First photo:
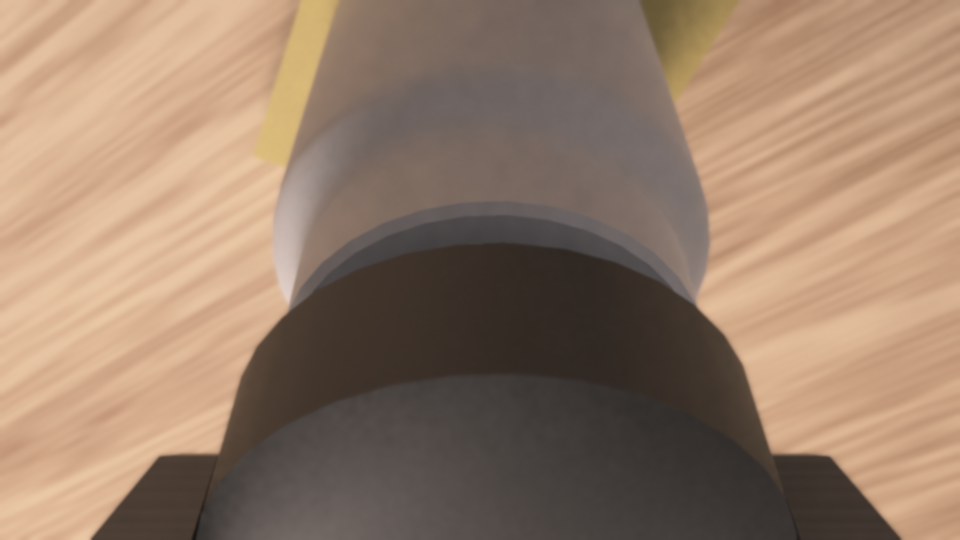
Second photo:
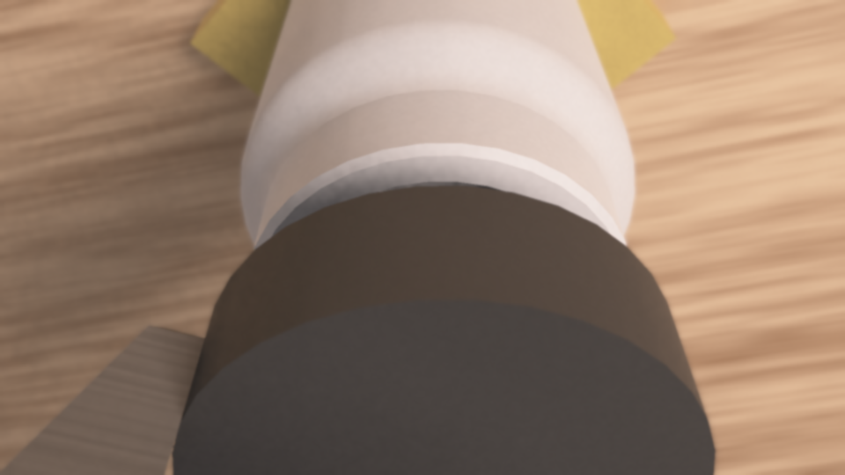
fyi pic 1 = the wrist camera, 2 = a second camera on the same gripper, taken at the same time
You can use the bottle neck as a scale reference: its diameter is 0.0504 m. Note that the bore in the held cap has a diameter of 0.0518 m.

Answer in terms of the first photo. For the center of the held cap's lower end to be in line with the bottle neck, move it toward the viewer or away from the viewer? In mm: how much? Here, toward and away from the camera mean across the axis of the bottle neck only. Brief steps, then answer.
The first photo: leading end at (493, 445), bottle neck at (492, 382)
The second photo: leading end at (440, 372), bottle neck at (440, 311)
Let g be the gap along the axis, d the offset away from the first photo's camera, and s the offset to the right in the first photo
s ≈ 0.0 mm
In the first photo it looks 6.9 mm out along the axis: 0.72 g + 0.7 d = 6.9
In the second photo it looks 7.4 mm out along the axis: 0.69 g - 0.67 d - 0.27 s = 7.4
Solving: g = 10.2 mm, d = -0.6 mm
Answer: away, 0.6 mm
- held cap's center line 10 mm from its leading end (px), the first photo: (494, 523)
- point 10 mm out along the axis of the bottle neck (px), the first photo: (493, 448)
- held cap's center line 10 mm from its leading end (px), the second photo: (441, 440)
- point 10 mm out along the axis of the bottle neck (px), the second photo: (441, 369)
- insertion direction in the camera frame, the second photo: [0.00, -0.62, 0.78]
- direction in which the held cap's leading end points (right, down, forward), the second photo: [0.00, -0.62, 0.78]
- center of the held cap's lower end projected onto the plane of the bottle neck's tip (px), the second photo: (438, 314)
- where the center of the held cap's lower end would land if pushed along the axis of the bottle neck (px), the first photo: (492, 378)
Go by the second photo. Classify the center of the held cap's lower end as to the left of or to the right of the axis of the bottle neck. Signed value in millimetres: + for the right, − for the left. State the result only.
-0.2
